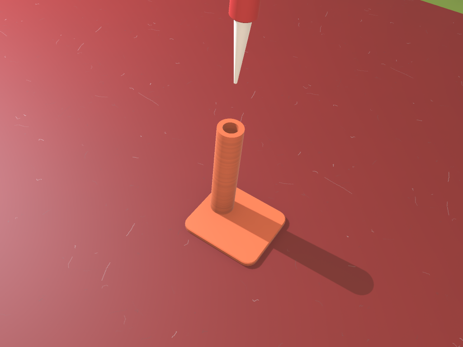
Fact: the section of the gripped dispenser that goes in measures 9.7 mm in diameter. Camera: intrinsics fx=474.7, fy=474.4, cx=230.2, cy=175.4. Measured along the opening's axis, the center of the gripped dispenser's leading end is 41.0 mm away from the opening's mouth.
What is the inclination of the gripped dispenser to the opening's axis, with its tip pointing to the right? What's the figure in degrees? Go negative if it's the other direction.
0

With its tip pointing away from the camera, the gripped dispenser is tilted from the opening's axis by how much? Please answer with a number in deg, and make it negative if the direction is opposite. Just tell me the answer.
0

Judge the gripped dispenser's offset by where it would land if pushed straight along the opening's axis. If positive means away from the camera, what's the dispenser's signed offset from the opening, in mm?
-7.4 mm

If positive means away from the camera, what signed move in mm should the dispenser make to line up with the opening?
+7.4 mm
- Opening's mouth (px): (230, 127)
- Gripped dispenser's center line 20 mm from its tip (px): (239, 52)
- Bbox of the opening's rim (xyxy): [222, 122, 238, 133]
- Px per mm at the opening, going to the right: 1.6
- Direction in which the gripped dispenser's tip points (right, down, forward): [-0.09, 0.66, 0.74]
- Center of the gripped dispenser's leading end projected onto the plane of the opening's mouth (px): (229, 135)
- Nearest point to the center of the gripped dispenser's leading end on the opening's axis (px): (236, 75)
